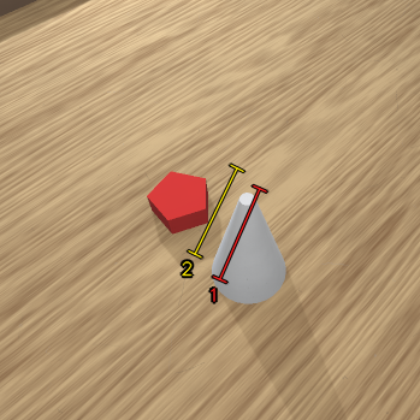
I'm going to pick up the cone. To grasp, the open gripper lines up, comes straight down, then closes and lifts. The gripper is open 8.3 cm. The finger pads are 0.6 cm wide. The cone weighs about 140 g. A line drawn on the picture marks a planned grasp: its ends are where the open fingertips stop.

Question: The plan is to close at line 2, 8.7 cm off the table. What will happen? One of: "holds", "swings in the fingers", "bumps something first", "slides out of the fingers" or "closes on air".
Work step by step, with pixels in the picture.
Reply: Open fingertips: (194, 254) and (237, 168)
Way in: clear.
Between the pads: nothing. They close 1.0 cm to the side of it.
Answer: closes on air
